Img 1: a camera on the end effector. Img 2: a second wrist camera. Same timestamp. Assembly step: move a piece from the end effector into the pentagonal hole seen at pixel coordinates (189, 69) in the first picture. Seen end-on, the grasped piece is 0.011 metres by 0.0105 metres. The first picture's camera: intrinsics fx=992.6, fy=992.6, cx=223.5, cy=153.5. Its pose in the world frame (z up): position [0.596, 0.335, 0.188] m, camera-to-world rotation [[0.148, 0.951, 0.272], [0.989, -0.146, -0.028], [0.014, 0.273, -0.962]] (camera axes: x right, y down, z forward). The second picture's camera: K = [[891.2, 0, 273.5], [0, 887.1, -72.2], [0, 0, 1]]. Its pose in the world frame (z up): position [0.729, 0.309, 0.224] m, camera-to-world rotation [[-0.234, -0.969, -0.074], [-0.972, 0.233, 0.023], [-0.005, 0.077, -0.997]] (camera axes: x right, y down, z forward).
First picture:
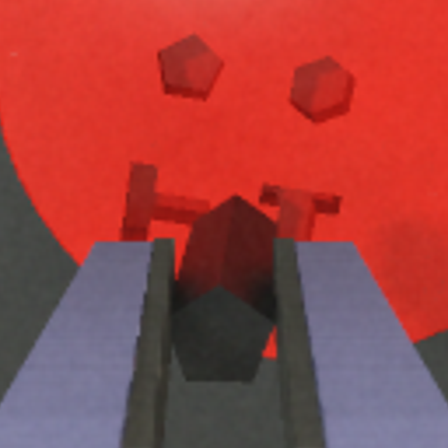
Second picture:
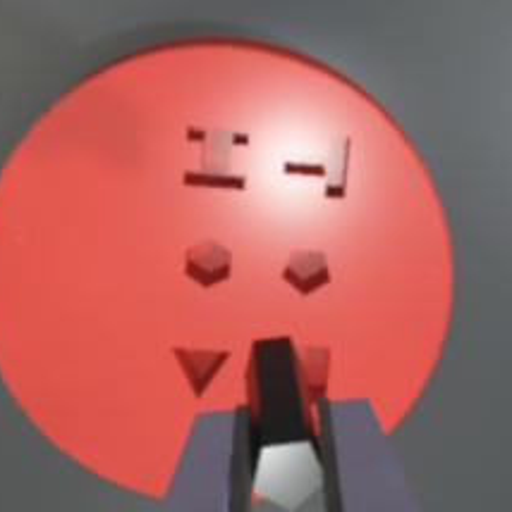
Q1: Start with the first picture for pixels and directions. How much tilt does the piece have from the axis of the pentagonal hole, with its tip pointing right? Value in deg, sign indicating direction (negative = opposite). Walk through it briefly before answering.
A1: Tip at [235, 236]
20 mm back along its center line: [225, 299]
If it were straight, that would be at [240, 301]
The difference has a component of 14.8 px left
At about 9.23 px/mm, that's 14.8 / 9.23 = 1.6 mm
Its rear end leans asin(1.6 / 20) = 5° that way, so its tip points right
=> 5

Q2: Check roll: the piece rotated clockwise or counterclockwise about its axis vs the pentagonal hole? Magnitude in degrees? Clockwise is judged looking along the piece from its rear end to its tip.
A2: 10° counterclockwise

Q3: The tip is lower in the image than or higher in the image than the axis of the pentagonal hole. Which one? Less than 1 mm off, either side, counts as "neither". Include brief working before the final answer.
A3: Tip at [235, 236], pentagonal hole at [189, 69]
Gap along the axis ≈ 56.9 mm
Pushed straight in, it lands at [228, 126]
Its miss has a component of 57.8 px toward the bottom of the picture
Scale that way ≈ 5.39 px/mm
Offset = 57.8 / 5.39 = 10.7 mm
=> lower

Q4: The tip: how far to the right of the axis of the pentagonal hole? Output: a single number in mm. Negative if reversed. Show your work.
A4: Tip at [235, 236], pentagonal hole at [189, 69]
Gap along the axis ≈ 56.9 mm
Pushed straight in, it lands at [228, 126]
Its miss has a component of 38.1 px right
Scale that way ≈ 5.51 px/mm
Offset = 38.1 / 5.51 = 6.9 mm
=> 6.9
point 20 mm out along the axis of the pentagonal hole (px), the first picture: [187, 92]
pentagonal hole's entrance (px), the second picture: [306, 271]
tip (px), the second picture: [273, 361]
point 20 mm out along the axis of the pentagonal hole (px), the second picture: [309, 312]
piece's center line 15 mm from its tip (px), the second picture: [280, 413]
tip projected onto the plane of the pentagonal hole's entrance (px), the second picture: [274, 231]

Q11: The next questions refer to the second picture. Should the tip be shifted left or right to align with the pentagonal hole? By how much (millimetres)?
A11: 7.5 mm right

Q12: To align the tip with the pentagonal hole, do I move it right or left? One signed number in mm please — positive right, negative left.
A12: 7.5
